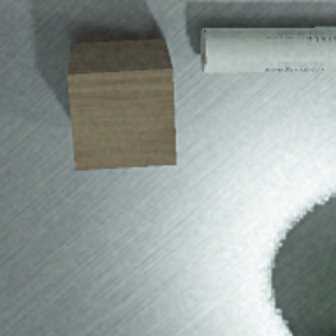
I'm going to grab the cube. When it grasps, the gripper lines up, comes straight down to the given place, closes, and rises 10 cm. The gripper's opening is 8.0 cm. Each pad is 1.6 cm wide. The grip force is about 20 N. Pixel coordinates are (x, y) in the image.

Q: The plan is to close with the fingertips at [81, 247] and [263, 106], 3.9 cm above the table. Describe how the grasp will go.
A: The fingers miss it, and close on air.
